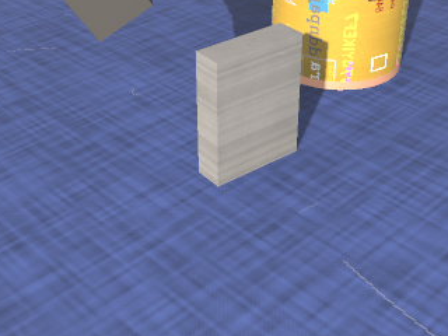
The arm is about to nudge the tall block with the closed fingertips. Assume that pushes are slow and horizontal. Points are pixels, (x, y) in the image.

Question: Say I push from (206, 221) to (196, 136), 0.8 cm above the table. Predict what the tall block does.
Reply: It slides, and turns clockwise by about 65° (seen from above).
